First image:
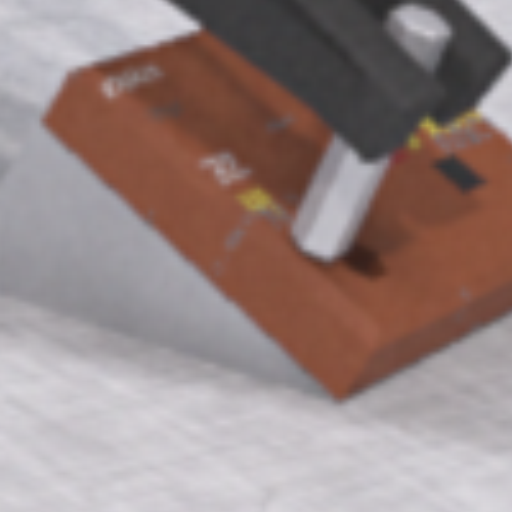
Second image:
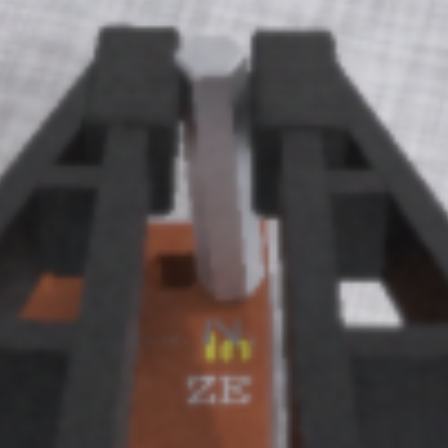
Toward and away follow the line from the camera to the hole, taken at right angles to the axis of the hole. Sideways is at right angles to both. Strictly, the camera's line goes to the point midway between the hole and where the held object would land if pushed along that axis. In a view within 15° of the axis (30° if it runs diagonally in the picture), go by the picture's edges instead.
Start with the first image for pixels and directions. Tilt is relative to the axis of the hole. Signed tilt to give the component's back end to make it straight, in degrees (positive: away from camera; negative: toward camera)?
-2°
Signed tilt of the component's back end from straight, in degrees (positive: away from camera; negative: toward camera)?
+2°
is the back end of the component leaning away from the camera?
yes
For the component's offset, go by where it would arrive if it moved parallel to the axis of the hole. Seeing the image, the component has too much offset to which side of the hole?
The left
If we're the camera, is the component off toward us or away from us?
toward us
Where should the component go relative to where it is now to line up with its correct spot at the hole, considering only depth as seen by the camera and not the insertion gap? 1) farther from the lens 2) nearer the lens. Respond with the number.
1
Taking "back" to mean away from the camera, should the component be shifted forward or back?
back
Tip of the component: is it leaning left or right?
Right.
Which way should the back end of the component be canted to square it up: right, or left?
It should be canted right.
